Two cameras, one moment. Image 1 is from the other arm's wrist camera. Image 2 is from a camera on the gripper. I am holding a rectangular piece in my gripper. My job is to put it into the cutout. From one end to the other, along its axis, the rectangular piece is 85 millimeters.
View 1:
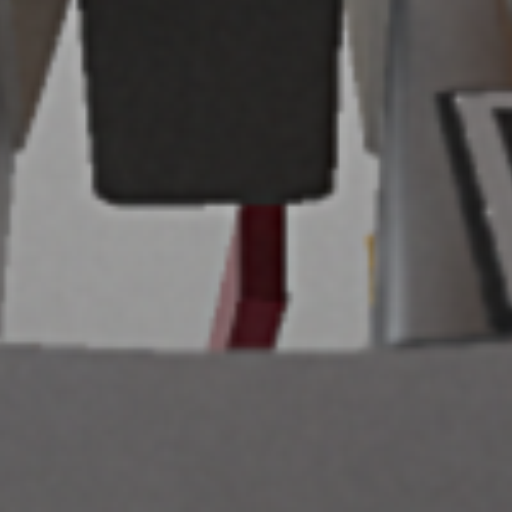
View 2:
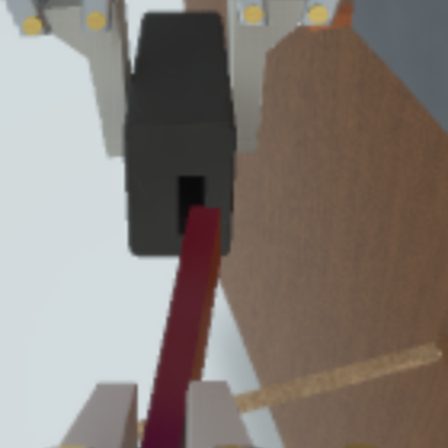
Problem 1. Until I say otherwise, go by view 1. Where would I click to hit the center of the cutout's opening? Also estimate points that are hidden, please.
(235, 90)
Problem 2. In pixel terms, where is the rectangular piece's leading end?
(262, 249)
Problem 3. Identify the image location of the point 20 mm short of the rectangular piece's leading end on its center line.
(239, 341)
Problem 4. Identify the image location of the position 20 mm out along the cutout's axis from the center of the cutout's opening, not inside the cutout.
(236, 218)
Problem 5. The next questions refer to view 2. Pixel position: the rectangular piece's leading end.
(206, 236)
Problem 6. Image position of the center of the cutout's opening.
(191, 206)
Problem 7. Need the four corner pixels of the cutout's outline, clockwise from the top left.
(176, 175), (206, 175), (204, 235), (177, 235)
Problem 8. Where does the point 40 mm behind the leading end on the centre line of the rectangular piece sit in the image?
(177, 394)
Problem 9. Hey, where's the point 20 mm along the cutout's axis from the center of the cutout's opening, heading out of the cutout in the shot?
(191, 257)
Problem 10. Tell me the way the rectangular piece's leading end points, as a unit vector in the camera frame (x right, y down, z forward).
[0.14, -0.82, 0.56]
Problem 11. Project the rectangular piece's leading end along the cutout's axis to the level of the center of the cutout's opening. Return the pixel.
(204, 185)
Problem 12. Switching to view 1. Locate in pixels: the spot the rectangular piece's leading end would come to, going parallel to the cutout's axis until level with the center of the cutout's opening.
(263, 118)
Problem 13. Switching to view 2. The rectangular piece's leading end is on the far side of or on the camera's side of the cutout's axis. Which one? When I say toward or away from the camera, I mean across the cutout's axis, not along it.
Camera's side
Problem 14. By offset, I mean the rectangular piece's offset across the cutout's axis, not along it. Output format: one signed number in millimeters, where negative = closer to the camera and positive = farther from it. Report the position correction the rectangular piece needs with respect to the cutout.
5.9
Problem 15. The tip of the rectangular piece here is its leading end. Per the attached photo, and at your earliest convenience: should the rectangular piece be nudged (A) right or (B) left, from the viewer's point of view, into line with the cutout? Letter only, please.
B
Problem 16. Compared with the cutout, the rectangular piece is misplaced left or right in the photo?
Right
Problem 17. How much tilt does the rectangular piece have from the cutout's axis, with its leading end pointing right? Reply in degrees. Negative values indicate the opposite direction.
+8.4
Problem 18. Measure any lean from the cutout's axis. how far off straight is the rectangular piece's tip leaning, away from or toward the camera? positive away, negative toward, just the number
-7.9°
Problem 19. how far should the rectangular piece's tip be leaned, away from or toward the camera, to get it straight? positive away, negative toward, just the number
+7.9°
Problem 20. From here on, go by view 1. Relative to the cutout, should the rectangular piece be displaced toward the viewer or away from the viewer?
Away from the viewer
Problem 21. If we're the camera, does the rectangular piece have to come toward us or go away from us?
away from us
